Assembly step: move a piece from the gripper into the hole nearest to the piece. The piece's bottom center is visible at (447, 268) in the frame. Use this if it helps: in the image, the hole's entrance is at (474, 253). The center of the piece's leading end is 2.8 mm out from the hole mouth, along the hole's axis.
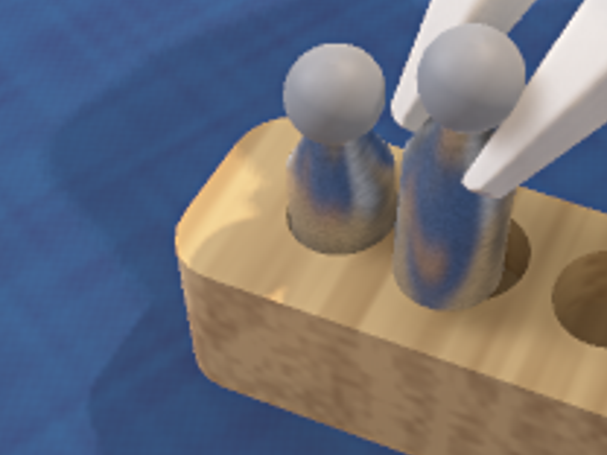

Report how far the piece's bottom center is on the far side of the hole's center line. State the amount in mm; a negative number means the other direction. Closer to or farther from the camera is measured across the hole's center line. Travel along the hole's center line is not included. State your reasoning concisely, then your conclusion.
Bottom at (447, 268), hole at (474, 253)
Gap along the axis ≈ 2.8 mm
Pushed straight in, it lands at (447, 281)
Its miss has a component of 27.4 px to the near side
Scale that way ≈ 6.24 px/mm
Offset = 27.4 / 6.24 = 4.4 mm
So: -4.4
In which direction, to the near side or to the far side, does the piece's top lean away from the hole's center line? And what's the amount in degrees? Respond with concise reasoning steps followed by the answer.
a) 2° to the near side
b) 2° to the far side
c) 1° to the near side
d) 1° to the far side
If it were straight, the piece would be seen about 37° from end-on
It's seen about 39° from end-on
Its top leans 39 - 37 = 2° to the far side, so its bottom points to the near side
So: b
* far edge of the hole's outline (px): (473, 207)
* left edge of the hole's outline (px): (416, 255)
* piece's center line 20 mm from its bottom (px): (460, 162)
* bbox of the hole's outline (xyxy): [416, 207, 530, 300]
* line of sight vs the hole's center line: 38°
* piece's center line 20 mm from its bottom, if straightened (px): (446, 166)
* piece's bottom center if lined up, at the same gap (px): (474, 239)
